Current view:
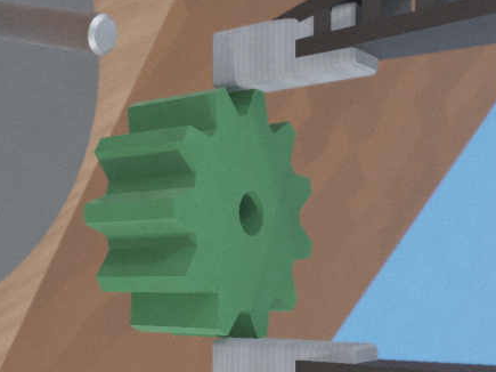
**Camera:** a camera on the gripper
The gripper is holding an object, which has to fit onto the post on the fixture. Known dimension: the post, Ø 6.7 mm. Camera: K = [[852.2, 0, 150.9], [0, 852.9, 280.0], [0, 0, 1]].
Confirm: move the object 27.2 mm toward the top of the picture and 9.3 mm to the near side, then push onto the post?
No. Swing the object's rear end 16° toward the bottom of the picture, pivoting on its leading end. Then make that move, and push it straight on.
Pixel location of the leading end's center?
[165, 218]
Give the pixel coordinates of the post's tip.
[106, 35]
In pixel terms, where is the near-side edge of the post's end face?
[95, 31]
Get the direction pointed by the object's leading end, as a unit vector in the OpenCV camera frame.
[-0.77, 0.00, 0.64]
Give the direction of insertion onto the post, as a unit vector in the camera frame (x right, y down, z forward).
[-0.73, -0.28, 0.62]
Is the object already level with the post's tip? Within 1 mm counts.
no
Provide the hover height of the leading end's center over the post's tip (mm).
13.7 mm
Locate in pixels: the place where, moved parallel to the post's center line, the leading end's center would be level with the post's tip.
[108, 200]
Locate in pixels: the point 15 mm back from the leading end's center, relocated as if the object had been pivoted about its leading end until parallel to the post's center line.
[236, 241]
